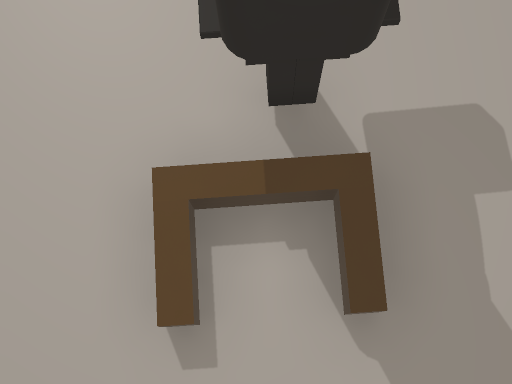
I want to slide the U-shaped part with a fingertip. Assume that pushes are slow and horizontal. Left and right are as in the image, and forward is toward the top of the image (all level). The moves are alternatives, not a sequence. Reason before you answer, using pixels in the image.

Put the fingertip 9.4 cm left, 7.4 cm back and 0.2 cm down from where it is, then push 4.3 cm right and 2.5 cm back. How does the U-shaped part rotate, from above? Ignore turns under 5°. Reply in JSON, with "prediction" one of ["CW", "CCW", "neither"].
Center of mass: (265, 222)
Path: (123, 217) to (199, 262)
Looking along the push, its line passes 3.7 cm right of the center of mass.
Pushing on the right turns it counterclockwise.
Answer: {"prediction": "CCW"}

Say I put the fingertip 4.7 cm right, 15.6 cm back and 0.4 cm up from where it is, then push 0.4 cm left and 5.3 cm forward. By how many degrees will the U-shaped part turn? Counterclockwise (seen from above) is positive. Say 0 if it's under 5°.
Center of mass: (265, 222)
Path: (384, 370) to (374, 268)
Looking along the push, its line passes 5.6 cm right of the center of mass.
Pushing on the right turns it counterclockwise.
Answer: 15

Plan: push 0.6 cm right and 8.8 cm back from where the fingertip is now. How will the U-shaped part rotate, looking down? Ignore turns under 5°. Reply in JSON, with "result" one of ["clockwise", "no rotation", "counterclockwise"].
Center of mass: (265, 222)
Path: (290, 89) to (303, 240)
Looking along the push, its line passes 2.0 cm left of the center of mass.
Pushing on the left turns it clockwise.
Answer: {"result": "clockwise"}

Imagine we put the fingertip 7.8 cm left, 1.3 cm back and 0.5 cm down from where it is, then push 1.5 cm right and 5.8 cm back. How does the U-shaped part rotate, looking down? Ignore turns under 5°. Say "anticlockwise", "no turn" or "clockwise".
Center of mass: (265, 222)
Path: (155, 113) to (178, 212)
Looking along the push, its line passes 4.5 cm right of the center of mass.
Pushing on the right turns it counterclockwise.
Answer: anticlockwise

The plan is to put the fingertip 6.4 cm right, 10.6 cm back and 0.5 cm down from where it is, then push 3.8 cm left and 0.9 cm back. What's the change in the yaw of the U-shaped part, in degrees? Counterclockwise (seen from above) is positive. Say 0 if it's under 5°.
Center of mass: (265, 222)
Path: (409, 275) to (340, 292)
Looking along the push, its line passes 4.6 cm left of the center of mass.
Pushing on the left turns it clockwise.
Answer: -14

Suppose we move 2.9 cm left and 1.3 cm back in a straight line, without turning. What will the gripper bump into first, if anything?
Path of the gripper's tip: (290, 89) to (240, 111)
Height above the table: 1.1 cm to 1.1 cm
Nothing is in the way.
Answer: Nothing

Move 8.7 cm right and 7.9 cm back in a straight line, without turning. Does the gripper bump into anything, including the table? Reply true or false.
Path of the gripper's tip: (290, 89) to (452, 224)
Height above the table: 1.1 cm to 1.1 cm
After 5.1 cm, a finger hits the U-shaped part at (365, 161).
Answer: true

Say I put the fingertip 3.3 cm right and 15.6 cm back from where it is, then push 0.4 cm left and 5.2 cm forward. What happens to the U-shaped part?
Center of mass: (265, 222)
Path: (357, 371) to (348, 271)
Looking along the push, its line passes 4.3 cm right of the center of mass.
Pushing on the right turns it counterclockwise.
Answer: It slides, and turns counterclockwise by about 15° (seen from above).
